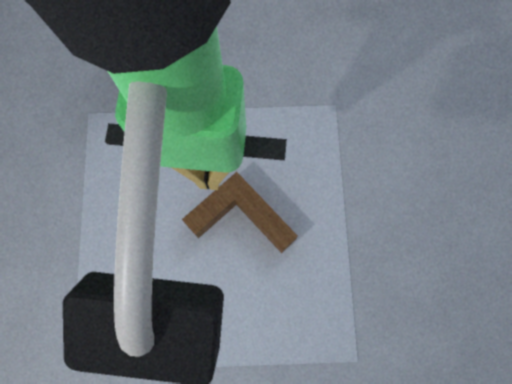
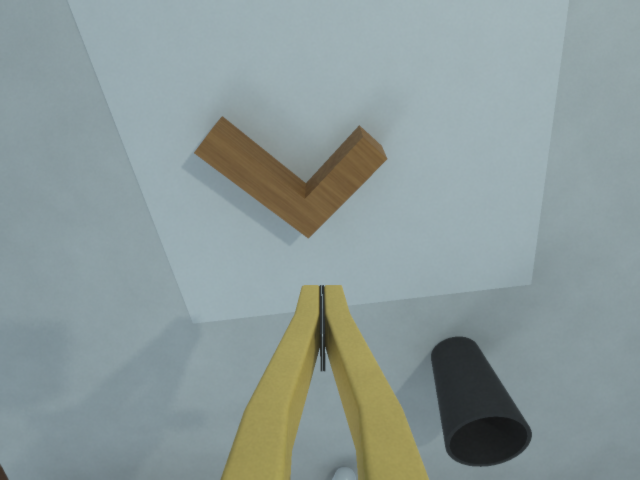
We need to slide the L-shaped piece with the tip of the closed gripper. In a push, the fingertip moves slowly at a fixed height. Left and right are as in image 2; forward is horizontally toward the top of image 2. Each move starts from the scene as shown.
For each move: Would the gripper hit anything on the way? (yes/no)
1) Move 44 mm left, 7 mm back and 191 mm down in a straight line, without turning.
yes
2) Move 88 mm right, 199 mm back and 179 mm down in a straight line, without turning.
yes
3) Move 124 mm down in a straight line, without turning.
no
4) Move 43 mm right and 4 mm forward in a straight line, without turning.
no
